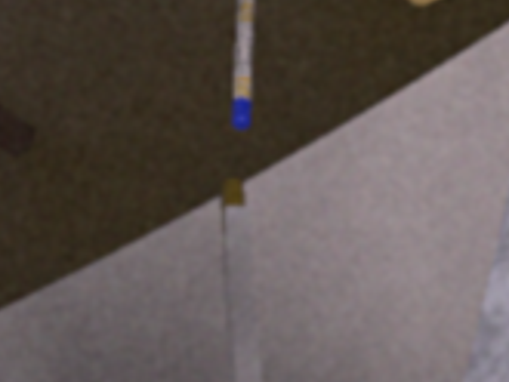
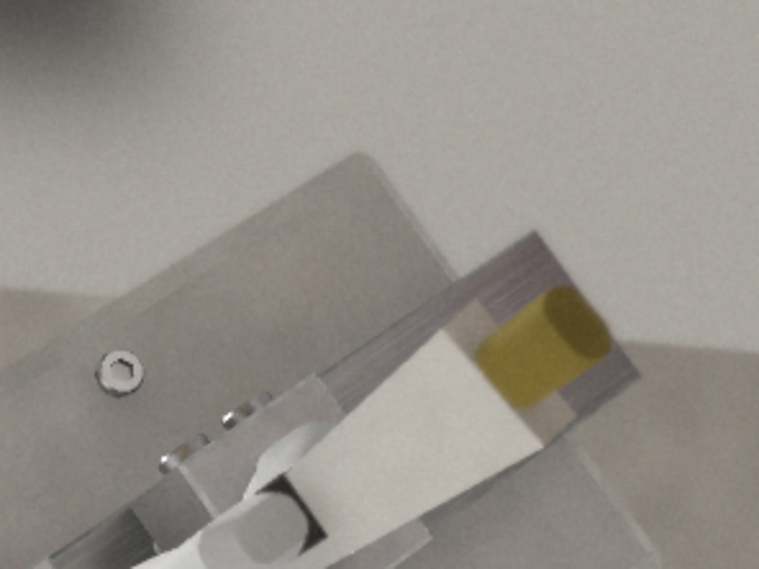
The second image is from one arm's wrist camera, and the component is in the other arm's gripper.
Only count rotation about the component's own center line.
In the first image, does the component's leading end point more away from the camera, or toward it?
Away
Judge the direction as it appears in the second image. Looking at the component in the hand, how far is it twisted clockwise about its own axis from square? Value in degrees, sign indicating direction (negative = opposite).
-6
